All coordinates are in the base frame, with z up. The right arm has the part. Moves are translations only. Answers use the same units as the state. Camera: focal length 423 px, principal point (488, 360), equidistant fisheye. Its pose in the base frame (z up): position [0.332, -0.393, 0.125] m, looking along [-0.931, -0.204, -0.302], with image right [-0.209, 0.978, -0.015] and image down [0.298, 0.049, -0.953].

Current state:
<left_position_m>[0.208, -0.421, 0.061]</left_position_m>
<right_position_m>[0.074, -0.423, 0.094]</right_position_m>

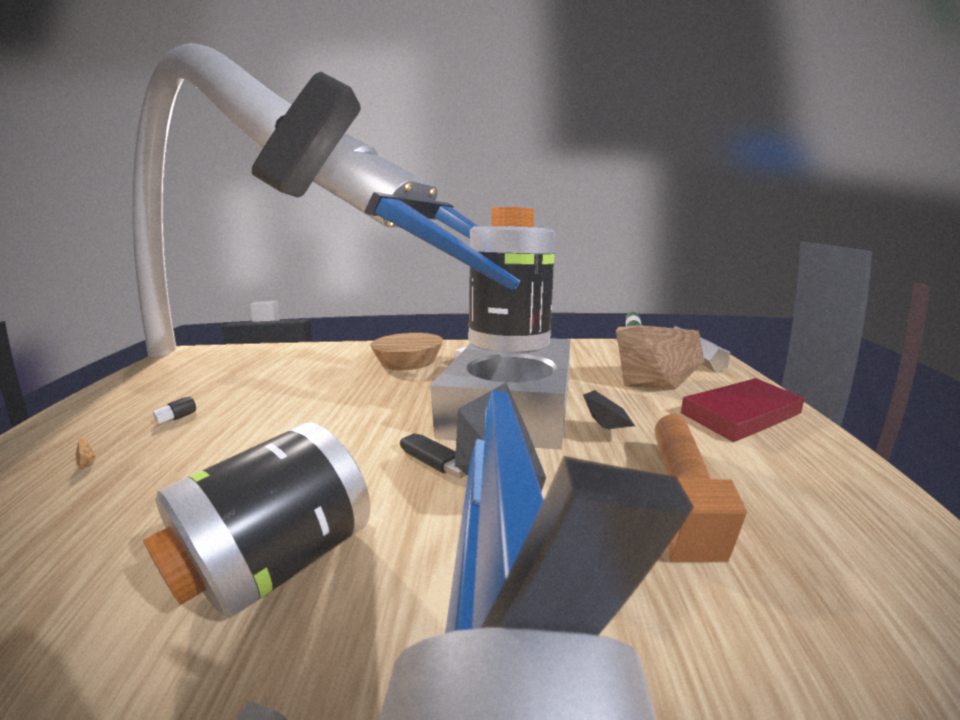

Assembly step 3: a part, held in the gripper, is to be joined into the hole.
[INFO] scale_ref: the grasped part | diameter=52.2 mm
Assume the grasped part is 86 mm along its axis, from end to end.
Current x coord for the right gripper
0.074 m
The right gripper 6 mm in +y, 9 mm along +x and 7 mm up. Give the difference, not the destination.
[0.009, 0.006, 0.007]
